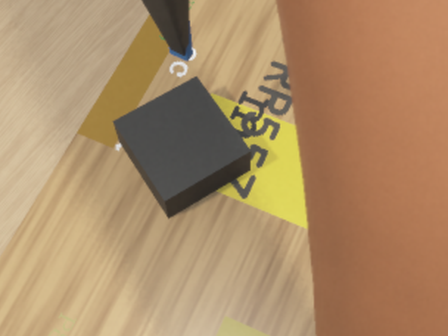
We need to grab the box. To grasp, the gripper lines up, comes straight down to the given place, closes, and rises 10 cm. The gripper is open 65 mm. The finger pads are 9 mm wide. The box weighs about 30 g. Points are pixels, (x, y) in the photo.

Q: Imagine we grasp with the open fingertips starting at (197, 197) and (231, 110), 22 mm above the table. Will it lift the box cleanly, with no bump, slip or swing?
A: No.
